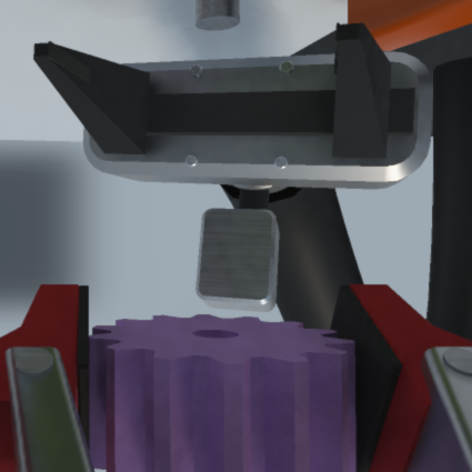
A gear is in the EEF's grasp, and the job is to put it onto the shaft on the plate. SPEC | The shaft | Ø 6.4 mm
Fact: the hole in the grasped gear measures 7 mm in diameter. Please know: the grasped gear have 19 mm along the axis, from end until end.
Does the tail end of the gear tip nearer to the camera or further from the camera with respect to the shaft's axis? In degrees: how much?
0.0 degrees
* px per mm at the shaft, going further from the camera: 2.2
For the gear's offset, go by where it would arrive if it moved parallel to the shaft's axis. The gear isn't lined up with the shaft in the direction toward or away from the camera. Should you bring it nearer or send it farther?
Nearer
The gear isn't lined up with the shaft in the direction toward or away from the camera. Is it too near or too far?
Too far
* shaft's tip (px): (217, 23)
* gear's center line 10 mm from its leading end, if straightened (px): (215, 399)
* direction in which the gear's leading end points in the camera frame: [0.00, -1.00, 0.02]
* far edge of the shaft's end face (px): (217, 30)
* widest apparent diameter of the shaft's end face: 44 px
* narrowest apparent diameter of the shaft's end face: 14 px
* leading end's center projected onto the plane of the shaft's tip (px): (213, 30)
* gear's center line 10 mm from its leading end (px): (215, 399)
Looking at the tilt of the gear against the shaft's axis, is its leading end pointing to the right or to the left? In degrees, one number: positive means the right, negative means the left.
0.0
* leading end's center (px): (215, 333)
